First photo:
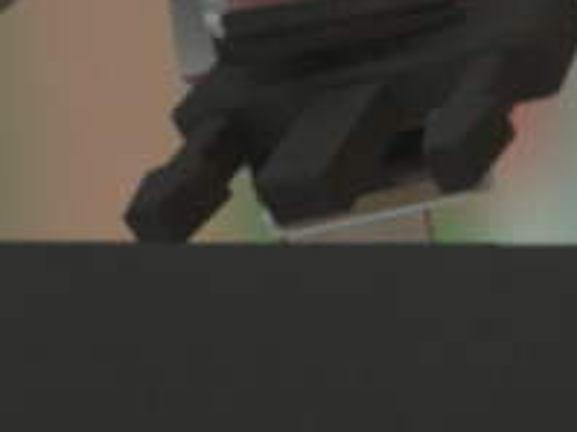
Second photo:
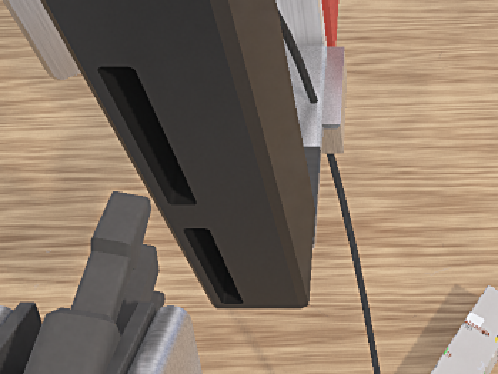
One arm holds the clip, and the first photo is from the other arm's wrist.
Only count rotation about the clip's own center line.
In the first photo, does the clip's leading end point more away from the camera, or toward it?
Toward
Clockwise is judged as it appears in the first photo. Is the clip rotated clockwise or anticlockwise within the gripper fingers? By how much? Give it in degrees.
13° anticlockwise
